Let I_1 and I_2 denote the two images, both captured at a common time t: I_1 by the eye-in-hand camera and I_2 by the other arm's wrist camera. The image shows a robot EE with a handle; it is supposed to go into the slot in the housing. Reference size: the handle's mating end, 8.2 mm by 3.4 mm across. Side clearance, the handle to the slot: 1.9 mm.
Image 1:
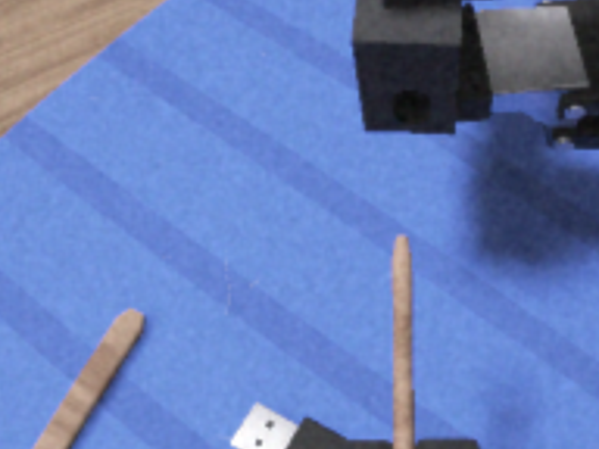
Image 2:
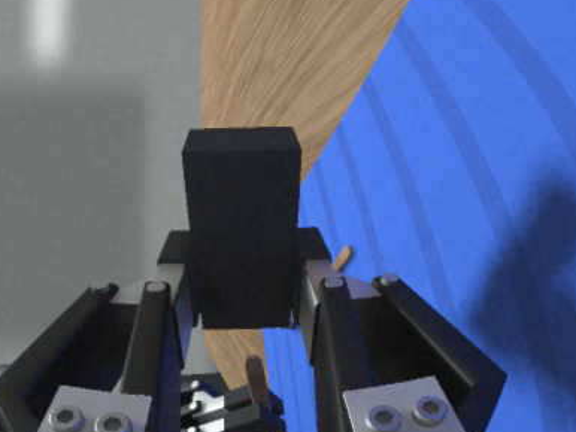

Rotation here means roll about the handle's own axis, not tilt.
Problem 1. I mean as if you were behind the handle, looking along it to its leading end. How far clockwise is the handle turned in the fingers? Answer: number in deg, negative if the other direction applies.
0
